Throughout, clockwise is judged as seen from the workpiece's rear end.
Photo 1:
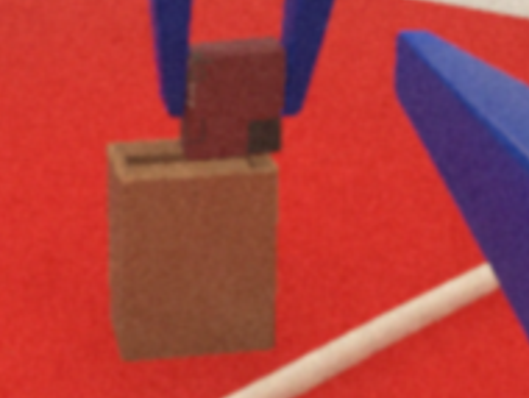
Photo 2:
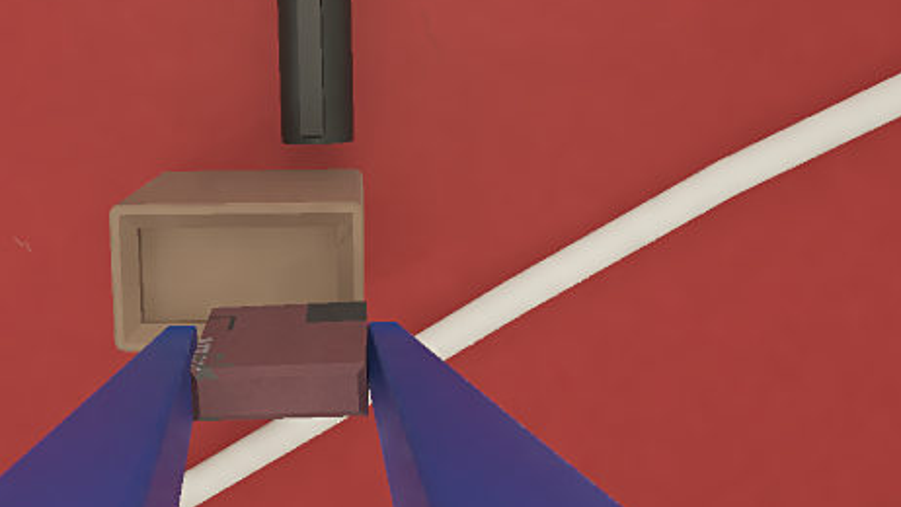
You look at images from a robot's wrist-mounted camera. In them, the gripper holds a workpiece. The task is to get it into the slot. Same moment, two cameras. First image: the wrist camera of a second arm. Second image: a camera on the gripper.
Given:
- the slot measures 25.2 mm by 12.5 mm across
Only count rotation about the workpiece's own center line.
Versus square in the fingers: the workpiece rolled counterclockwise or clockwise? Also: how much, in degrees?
counterclockwise, 3 degrees

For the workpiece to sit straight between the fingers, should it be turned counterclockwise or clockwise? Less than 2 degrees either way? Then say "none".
clockwise

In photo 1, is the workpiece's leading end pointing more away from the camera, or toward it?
away
